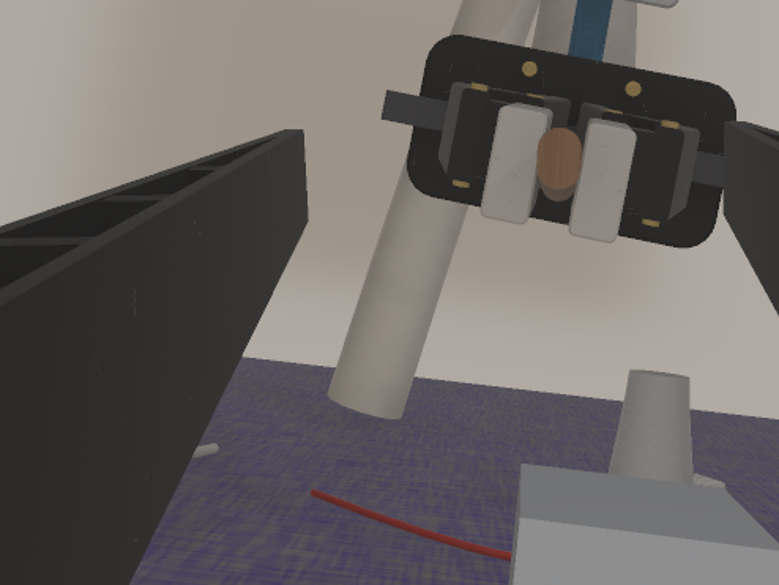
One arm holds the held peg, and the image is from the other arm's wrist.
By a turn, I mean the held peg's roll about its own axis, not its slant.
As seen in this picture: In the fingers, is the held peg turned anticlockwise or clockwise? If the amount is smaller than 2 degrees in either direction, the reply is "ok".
anticlockwise
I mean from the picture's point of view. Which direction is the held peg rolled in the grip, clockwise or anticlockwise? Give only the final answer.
anticlockwise
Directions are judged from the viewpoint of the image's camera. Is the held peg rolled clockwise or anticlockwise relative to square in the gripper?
anticlockwise
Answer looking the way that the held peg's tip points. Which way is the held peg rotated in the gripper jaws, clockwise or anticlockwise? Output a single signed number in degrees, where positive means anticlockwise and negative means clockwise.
-8
